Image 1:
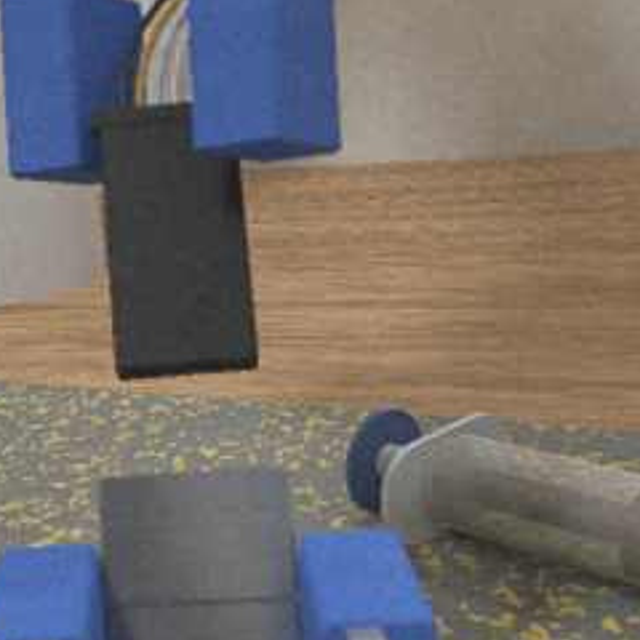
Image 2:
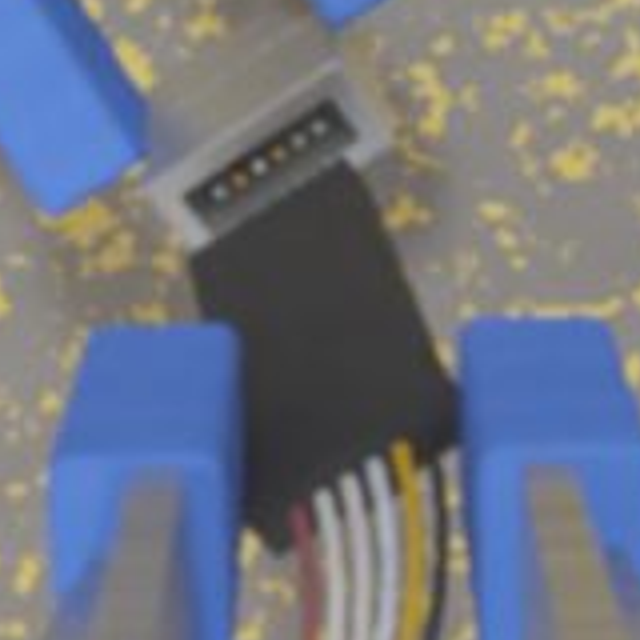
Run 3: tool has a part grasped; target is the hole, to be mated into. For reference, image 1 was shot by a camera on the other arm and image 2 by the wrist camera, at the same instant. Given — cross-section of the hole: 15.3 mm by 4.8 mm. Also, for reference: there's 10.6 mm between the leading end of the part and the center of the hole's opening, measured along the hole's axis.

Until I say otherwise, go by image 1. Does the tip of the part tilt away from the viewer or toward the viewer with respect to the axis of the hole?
toward
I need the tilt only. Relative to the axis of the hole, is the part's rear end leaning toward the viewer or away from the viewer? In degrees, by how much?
away, 11°
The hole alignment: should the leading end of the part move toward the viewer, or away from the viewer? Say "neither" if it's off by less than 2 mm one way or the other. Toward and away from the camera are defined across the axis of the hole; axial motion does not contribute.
neither
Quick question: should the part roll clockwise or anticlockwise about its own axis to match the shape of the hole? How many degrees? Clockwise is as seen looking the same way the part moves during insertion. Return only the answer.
anticlockwise, 1°
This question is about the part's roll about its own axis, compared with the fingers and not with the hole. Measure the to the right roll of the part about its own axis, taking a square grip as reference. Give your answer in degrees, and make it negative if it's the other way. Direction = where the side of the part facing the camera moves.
30
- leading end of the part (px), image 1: (187, 370)
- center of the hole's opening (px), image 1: (193, 471)
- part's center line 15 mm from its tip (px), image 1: (176, 237)
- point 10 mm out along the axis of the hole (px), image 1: (188, 375)
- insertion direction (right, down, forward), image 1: [0.05, 0.99, -0.09]
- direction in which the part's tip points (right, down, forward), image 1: [0.07, 0.96, -0.28]
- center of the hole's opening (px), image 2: (270, 167)
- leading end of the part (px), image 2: (277, 222)
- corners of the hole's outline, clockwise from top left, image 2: (177, 196), (330, 95), (363, 139), (211, 238)
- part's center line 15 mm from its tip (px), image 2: (316, 337)
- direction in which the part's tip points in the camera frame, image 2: [-0.20, -0.49, 0.85]
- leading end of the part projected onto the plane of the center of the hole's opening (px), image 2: (271, 168)
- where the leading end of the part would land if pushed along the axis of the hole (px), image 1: (193, 471)
